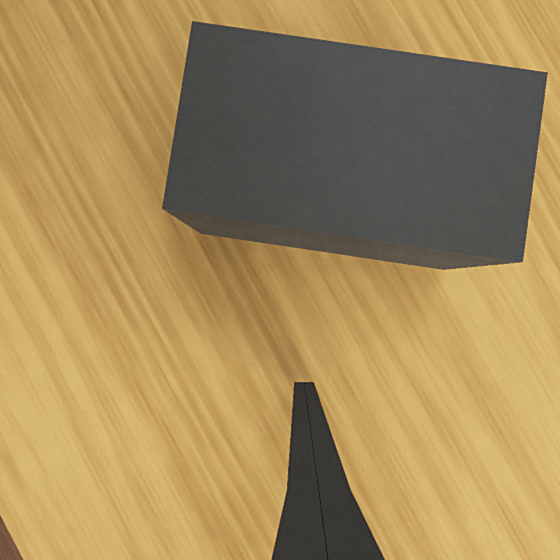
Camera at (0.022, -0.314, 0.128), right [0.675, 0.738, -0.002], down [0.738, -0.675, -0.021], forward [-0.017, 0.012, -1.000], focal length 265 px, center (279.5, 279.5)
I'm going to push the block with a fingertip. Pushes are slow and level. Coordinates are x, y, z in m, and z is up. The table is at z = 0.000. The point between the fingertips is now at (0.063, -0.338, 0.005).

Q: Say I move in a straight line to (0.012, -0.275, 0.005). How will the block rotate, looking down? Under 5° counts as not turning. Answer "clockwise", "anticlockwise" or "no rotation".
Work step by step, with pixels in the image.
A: The push goes from (303, 386) to (327, 213).
In the image, it goes mostly up.
The center of mass is at (341, 168). Projected to the push's height, it's at (333, 183).
The push's line passes through the center of mass.
Pushing up, through the center of mass, slides it with almost no turn.
Answer: no rotation

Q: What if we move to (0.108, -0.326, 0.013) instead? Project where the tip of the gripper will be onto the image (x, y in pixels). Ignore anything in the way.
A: (396, 452)

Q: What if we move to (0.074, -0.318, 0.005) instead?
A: (352, 374)
